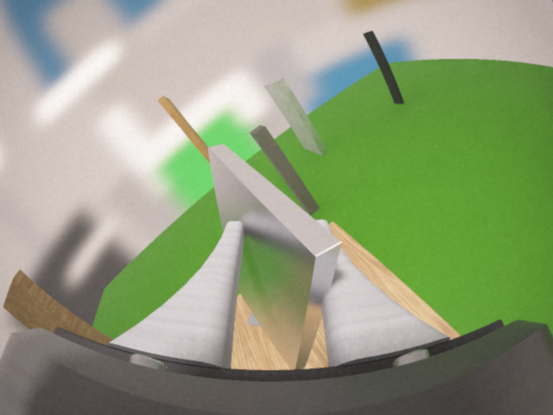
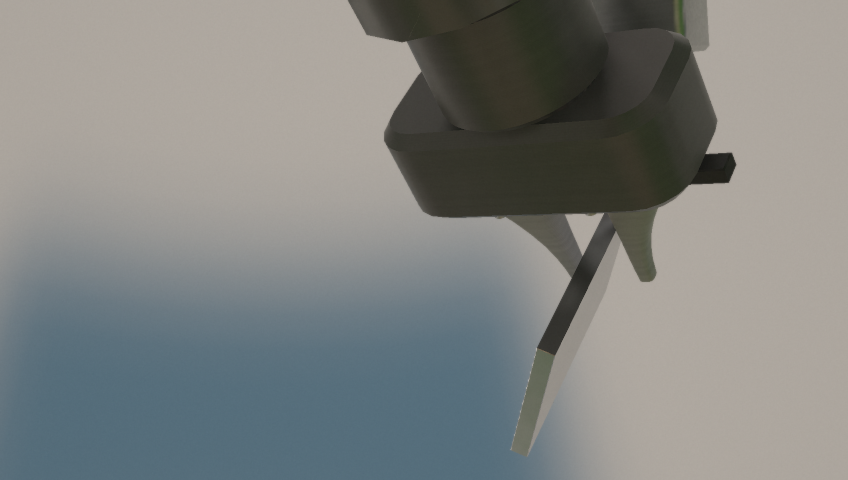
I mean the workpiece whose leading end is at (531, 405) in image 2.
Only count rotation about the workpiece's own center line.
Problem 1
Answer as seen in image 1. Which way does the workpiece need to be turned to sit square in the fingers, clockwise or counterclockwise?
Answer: Clockwise
